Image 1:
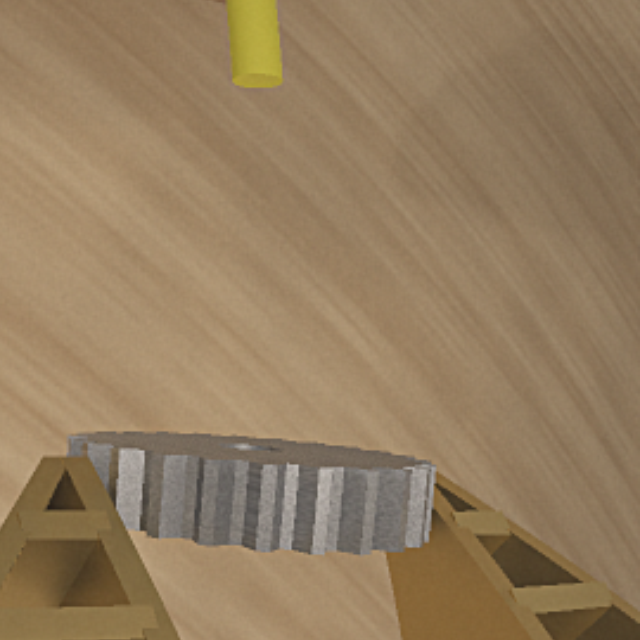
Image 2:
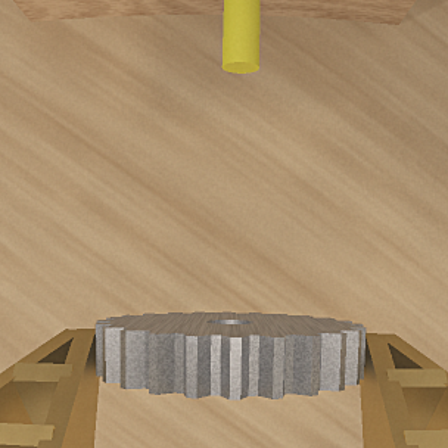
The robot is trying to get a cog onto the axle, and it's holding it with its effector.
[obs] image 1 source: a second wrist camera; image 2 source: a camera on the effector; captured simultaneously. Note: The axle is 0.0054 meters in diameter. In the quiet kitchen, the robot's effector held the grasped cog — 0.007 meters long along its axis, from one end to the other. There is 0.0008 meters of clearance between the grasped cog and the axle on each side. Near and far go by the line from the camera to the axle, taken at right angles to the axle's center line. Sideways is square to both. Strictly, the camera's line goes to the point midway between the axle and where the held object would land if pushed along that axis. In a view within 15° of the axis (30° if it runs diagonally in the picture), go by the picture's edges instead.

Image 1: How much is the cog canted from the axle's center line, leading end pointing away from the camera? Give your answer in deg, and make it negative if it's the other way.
0
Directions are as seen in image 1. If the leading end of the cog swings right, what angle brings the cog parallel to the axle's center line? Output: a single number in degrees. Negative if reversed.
0
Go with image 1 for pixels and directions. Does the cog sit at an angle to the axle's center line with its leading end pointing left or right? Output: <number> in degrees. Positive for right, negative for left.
0
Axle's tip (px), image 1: (257,81)
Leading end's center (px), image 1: (251,447)
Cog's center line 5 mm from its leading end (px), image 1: (248,497)
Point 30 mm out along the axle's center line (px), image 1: (262,373)
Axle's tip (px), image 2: (240,67)
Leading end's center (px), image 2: (230,321)
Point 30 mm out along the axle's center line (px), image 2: (236,270)
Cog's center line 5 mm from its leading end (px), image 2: (230,356)
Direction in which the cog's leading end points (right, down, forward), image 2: [0.02, -0.99, -0.12]
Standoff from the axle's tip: 37.4 mm
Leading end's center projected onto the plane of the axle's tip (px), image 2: (235,67)
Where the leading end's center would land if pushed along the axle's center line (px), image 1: (251,80)
